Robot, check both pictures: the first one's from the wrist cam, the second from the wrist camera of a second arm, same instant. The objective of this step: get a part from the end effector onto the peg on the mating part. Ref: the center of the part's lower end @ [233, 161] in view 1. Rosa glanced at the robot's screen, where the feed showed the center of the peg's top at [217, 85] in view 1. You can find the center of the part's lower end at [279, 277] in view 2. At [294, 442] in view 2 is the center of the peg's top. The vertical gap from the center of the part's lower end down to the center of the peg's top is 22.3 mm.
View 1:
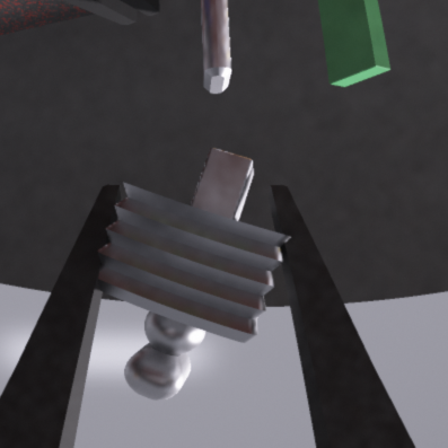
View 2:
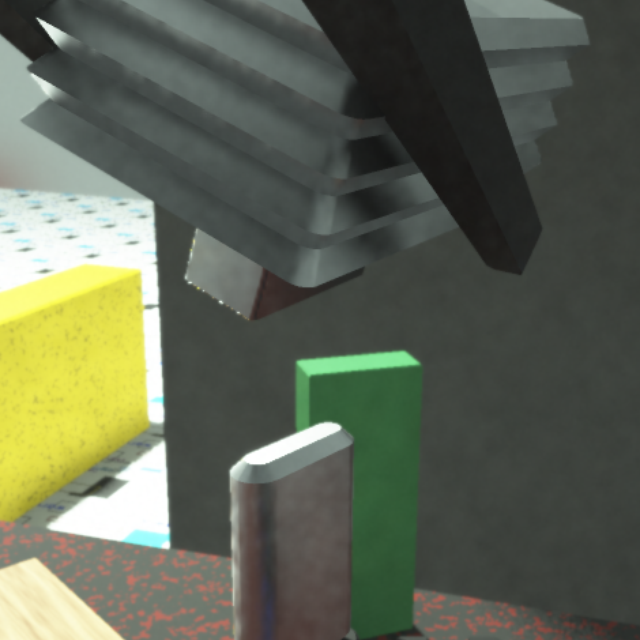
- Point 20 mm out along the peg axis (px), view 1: [219, 153]
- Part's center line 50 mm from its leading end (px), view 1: [174, 329]
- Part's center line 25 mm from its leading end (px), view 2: [329, 101]
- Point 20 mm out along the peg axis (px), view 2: [294, 301]
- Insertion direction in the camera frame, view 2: [-0.04, 0.96, 0.28]
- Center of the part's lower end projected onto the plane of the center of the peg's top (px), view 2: [280, 432]
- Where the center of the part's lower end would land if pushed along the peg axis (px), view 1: [230, 86]

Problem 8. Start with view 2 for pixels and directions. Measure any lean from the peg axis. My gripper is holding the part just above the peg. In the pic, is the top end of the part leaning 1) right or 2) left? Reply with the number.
1

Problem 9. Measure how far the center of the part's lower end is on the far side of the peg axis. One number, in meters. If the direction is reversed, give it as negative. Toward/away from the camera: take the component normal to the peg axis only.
+0.0037

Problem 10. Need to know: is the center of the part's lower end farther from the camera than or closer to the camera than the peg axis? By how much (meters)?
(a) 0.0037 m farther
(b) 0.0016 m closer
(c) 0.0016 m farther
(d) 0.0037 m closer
a

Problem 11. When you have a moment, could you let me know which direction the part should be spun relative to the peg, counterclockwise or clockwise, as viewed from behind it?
Clockwise

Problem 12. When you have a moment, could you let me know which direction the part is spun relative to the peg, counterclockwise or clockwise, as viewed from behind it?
Counterclockwise

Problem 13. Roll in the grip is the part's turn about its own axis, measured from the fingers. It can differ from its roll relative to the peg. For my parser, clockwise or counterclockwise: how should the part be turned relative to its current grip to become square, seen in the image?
clockwise

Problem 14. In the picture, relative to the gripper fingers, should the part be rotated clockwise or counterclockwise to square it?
It should be rotated clockwise.

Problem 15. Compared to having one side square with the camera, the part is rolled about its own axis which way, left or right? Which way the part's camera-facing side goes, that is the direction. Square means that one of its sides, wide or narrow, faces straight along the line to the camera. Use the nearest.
Left

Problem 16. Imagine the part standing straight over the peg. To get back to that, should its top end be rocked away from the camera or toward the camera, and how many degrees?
Away from the camera, 15 degrees.

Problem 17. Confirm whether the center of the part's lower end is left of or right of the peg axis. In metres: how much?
Left, 0.0019 m

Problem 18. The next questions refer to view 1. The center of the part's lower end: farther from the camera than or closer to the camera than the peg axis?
Farther

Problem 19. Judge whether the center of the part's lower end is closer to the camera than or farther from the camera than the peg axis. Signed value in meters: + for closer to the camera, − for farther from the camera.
-0.0016
